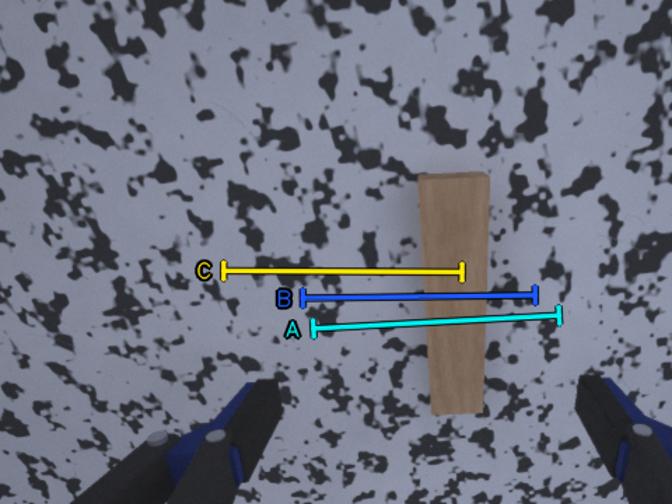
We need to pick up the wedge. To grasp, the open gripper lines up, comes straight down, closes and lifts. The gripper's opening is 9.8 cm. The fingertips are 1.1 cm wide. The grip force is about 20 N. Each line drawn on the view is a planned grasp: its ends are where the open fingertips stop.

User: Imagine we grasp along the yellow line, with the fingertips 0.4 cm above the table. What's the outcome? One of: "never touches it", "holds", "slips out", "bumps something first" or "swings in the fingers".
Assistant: bumps something first
